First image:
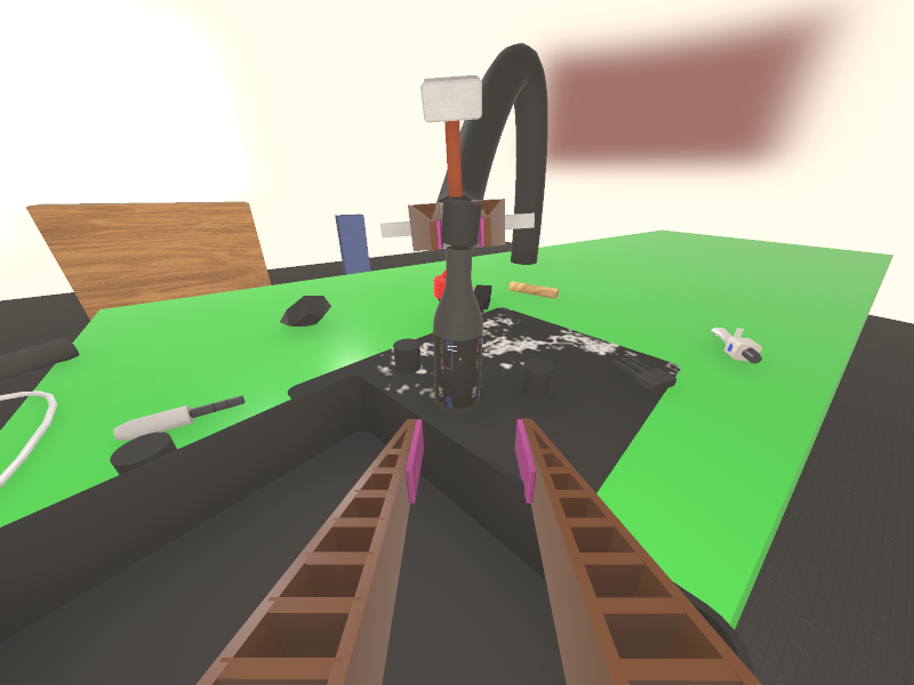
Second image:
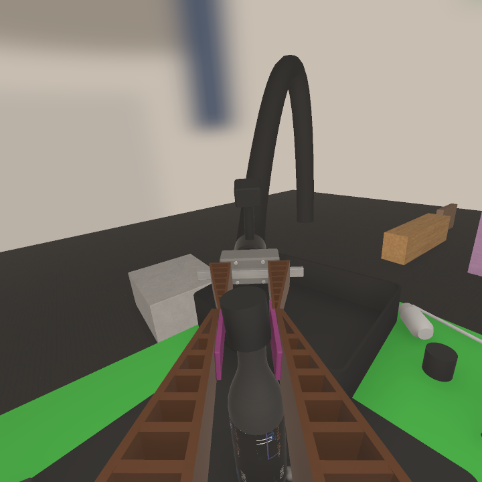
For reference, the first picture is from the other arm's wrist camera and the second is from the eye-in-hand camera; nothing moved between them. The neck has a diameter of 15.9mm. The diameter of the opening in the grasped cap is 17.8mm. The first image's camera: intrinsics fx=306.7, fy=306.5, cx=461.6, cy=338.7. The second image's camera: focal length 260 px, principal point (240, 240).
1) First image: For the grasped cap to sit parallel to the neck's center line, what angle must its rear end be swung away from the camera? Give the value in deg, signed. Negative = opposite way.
3
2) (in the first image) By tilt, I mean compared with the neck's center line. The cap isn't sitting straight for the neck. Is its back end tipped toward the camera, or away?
Toward
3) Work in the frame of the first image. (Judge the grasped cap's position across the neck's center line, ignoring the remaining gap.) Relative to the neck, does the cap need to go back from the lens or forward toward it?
Forward toward the lens, 6.4 mm.
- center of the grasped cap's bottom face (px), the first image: (459, 242)
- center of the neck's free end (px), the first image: (458, 247)
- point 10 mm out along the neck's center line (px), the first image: (459, 230)
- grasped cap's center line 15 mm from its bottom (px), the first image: (461, 216)
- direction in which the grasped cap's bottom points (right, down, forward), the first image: [-0.10, 0.86, 0.50]
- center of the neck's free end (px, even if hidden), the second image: (250, 332)
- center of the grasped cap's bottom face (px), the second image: (249, 337)
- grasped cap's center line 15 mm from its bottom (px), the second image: (245, 311)
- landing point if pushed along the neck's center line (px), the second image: (250, 340)
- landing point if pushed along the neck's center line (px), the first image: (459, 246)
